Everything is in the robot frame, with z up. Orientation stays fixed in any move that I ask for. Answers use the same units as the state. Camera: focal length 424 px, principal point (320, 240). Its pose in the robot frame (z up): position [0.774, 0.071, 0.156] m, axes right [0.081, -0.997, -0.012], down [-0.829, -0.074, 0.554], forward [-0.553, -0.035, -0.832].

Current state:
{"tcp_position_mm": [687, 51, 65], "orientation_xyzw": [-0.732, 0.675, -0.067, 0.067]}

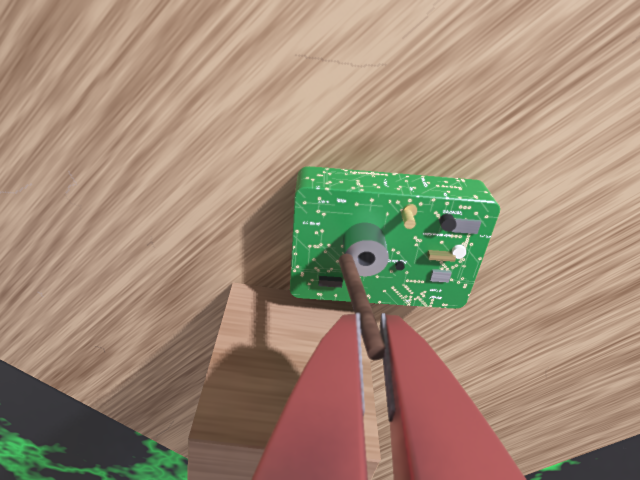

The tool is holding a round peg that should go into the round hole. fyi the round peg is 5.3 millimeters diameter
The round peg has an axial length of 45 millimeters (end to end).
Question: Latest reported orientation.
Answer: [-0.732, 0.675, -0.067, 0.067]
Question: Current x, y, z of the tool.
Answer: [687, 51, 65]
